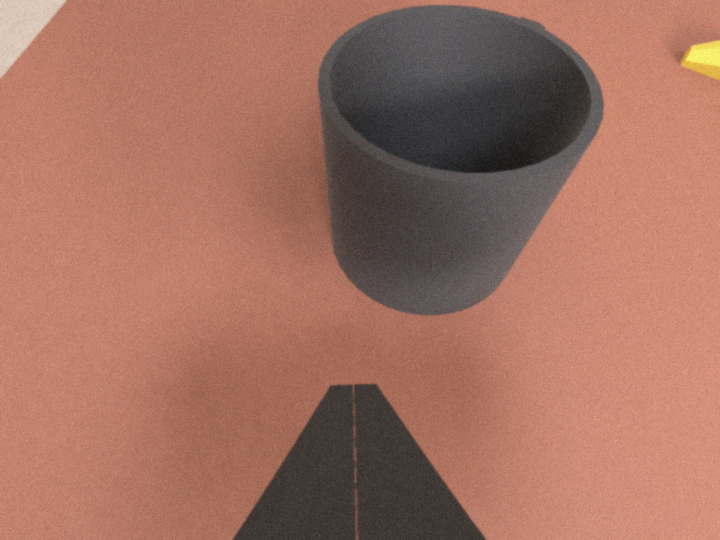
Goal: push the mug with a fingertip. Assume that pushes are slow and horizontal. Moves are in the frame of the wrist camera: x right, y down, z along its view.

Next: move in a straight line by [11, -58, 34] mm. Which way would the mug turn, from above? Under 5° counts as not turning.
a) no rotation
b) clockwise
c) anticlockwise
b

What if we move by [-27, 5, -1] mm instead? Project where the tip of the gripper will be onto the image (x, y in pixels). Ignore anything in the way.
[249, 428]

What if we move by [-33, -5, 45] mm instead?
[266, 352]

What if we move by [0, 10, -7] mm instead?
[353, 456]

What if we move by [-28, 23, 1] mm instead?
[248, 491]

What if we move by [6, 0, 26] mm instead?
[374, 380]

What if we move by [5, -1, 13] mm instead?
[370, 387]
